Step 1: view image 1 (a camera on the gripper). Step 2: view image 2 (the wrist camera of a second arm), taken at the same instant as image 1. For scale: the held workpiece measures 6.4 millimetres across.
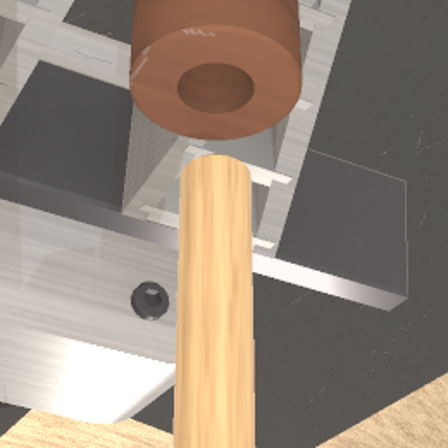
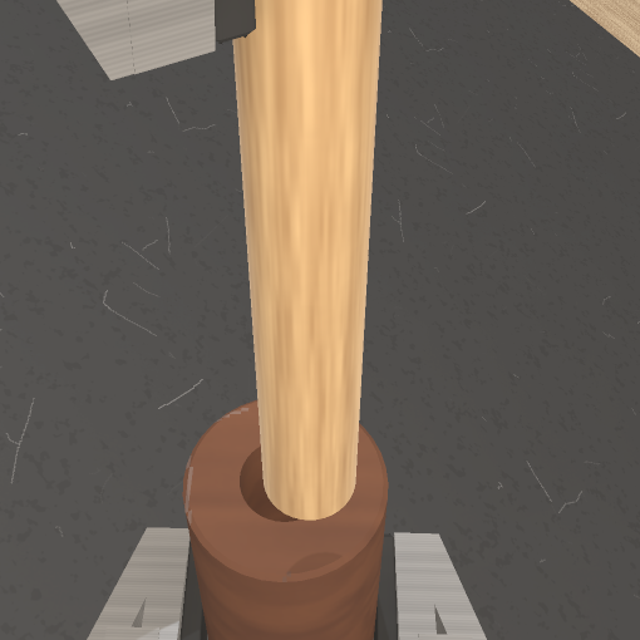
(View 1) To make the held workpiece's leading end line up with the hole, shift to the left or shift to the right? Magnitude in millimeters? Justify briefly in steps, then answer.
Tip at [215, 170], hole at [215, 88]
Gap along the axis ≈ 6.2 mm
Pushed straight in, it lands at [215, 118]
Its miss has a component of 0.4 px to the right
Scale that way ≈ 10.78 px/mm
Offset = 0.4 / 10.78 = 0.0 mm
Final answer: 0.0 mm
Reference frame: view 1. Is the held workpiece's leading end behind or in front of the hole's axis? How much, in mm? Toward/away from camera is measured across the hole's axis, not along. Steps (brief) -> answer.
View 1: tip at [215, 170], hole at [215, 88]
View 2: tip at [309, 482], hole at [285, 479]
Let g be the gap along the axis, d the offset away from view 1's camera, and s the offset to the right in view 1
s ≈ 0.0 mm
In view 1 it looks 7.5 mm out along the axis: 0.75 g + 0.66 d = 7.5
In view 2 it looks -0.3 mm out along the axis: 0.51 g - 0.8 d + 0.33 s = -0.3
Solving: g = 6.2 mm, d = 4.3 mm
Final answer: 4.3 mm behind
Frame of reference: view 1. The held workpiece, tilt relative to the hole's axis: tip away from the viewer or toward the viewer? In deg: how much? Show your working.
If it were straight, the held workpiece would be seen about 52° from end-on
It's seen about 52° from end-on
Its back end leans 52 - 52 = 0°
Final answer: 0°
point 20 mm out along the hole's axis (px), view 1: [214, 272]
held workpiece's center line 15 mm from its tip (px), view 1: [214, 312]
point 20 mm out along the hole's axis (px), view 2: [278, 311]
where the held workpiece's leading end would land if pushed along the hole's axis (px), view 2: [309, 525]
